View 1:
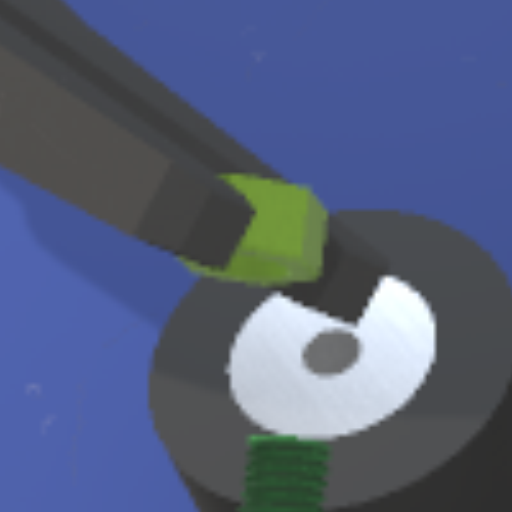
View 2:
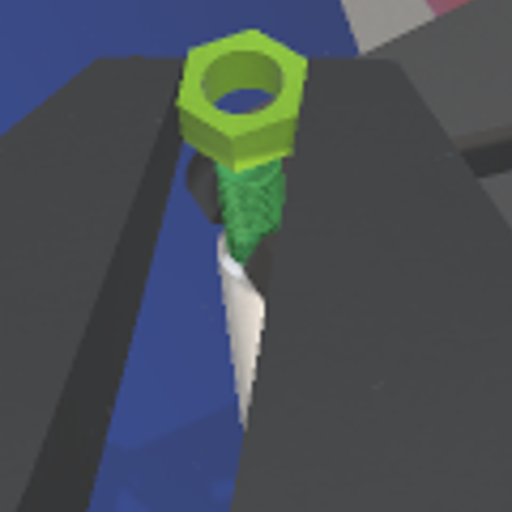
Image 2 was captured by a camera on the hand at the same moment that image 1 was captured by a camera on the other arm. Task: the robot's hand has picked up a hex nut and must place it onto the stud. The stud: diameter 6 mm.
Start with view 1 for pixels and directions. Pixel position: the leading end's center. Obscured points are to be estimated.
(244, 266)
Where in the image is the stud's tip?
(289, 442)
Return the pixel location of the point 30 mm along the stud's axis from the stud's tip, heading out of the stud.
(336, 27)
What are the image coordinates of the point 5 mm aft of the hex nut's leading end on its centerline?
(252, 198)
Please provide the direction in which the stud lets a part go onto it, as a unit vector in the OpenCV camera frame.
[-0.10, 0.98, -0.17]
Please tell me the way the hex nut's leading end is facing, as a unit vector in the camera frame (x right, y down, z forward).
[-0.10, 0.98, -0.17]
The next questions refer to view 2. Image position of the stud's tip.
(248, 158)
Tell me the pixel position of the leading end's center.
(246, 120)
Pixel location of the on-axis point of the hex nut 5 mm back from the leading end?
(242, 82)
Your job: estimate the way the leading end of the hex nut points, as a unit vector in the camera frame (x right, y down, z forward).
[0.02, 0.65, 0.76]
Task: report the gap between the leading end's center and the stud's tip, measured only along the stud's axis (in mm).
12.5 mm
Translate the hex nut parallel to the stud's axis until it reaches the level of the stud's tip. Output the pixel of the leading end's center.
(256, 205)
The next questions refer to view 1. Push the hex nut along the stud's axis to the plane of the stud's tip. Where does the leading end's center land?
(223, 440)
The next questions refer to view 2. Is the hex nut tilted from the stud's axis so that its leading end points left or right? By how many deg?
0°
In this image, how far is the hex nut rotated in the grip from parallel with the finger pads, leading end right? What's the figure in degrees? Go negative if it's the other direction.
0
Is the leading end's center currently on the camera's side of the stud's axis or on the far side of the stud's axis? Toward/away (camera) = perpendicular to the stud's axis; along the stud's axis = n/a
camera's side
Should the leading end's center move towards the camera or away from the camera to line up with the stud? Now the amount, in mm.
away, 5.2 mm
